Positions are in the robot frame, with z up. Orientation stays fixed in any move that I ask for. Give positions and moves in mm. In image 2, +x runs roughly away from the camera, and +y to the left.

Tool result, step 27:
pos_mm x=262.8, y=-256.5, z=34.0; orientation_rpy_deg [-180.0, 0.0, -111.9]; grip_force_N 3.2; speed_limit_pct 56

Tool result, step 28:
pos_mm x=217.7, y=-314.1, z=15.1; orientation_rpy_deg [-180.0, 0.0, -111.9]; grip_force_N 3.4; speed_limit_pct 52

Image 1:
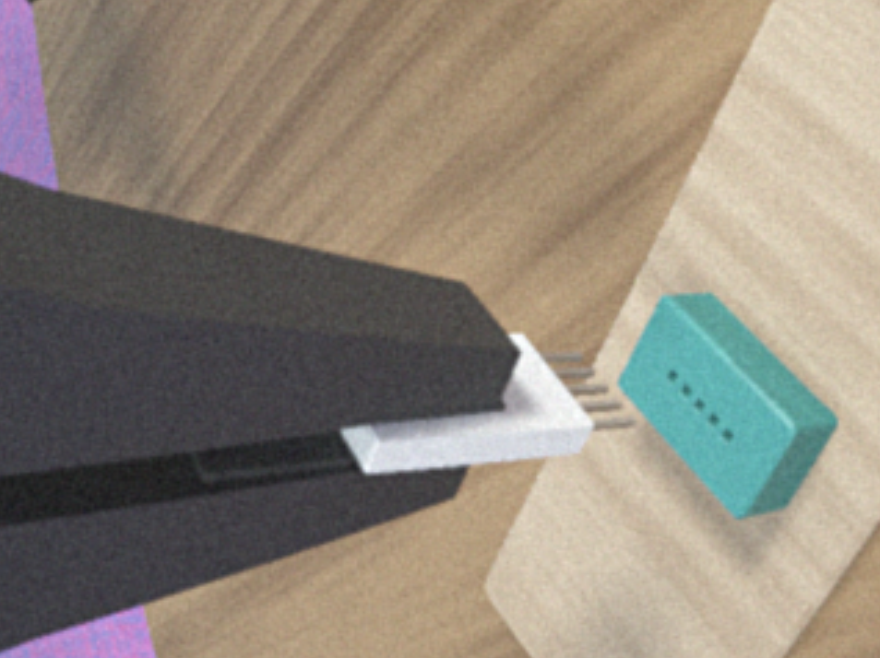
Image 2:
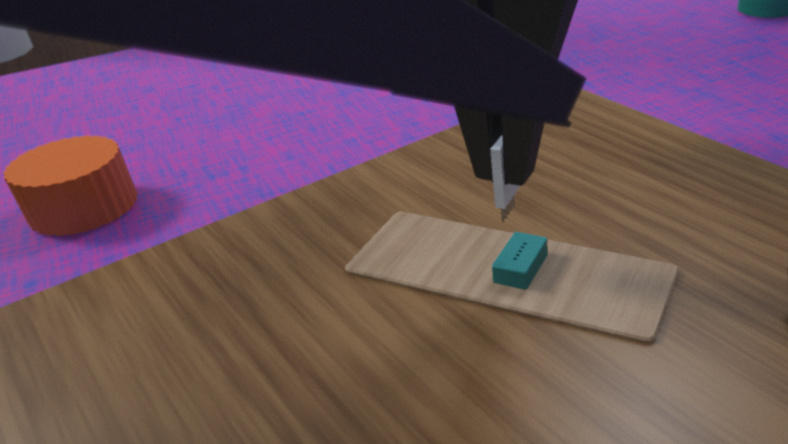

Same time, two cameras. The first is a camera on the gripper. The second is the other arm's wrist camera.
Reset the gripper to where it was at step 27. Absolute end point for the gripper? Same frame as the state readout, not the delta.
x=262.8, y=-256.5, z=34.0
